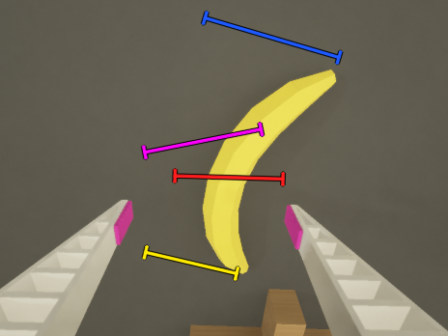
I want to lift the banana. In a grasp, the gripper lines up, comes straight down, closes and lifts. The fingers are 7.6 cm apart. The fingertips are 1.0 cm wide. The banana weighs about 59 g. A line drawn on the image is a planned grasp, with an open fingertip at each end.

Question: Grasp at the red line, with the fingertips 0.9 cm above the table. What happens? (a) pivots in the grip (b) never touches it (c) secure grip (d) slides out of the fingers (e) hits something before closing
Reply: c
